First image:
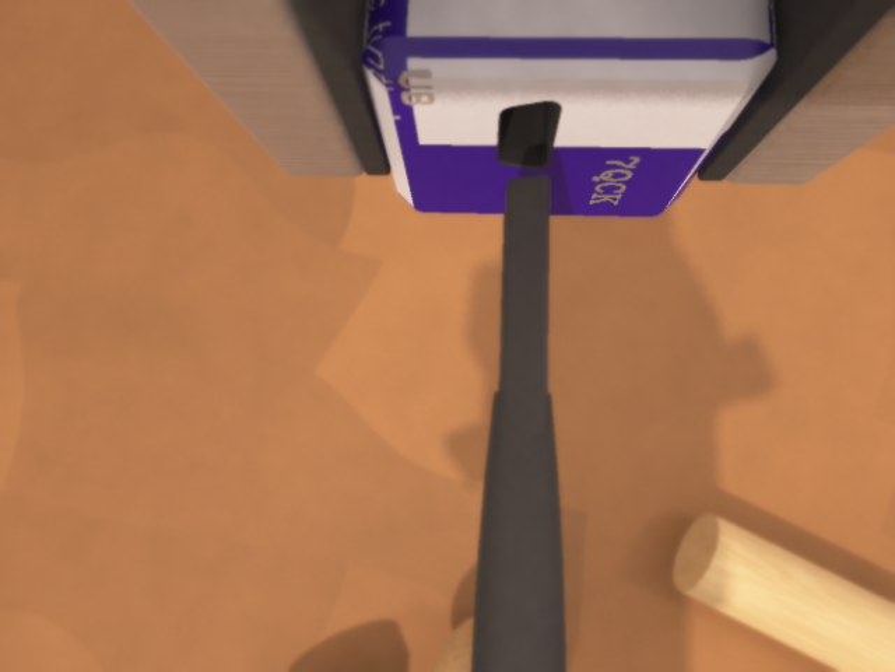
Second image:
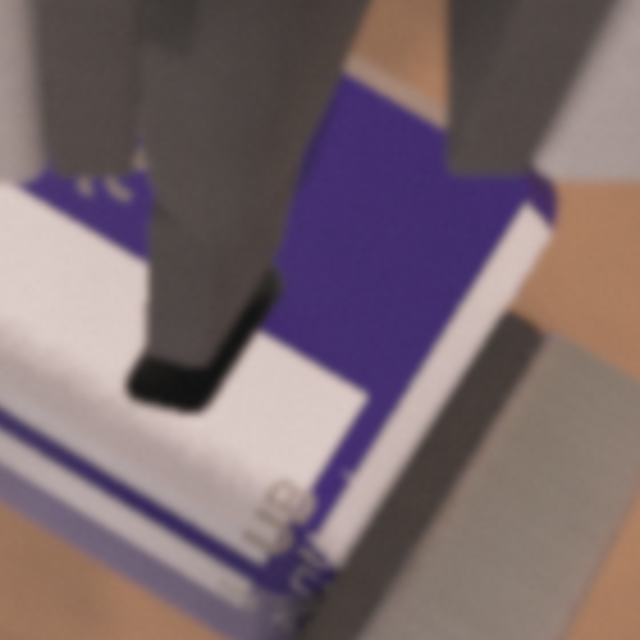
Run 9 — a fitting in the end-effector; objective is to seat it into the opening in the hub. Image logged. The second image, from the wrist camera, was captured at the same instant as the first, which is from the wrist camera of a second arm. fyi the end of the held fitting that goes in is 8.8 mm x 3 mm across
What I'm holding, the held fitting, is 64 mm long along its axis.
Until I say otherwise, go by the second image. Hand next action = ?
It's lined up and straight, so push it straight in.
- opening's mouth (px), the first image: (526, 138)
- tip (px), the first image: (524, 199)
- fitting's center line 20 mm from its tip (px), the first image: (519, 466)
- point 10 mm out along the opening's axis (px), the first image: (523, 262)
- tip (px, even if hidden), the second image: (216, 291)
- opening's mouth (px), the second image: (208, 327)
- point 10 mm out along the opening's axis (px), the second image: (219, 257)
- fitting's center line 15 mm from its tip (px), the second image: (235, 167)
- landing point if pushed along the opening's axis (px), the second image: (211, 324)
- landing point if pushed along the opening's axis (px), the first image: (525, 140)
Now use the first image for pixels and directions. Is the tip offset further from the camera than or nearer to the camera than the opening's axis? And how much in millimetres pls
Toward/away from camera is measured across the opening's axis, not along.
0 mm
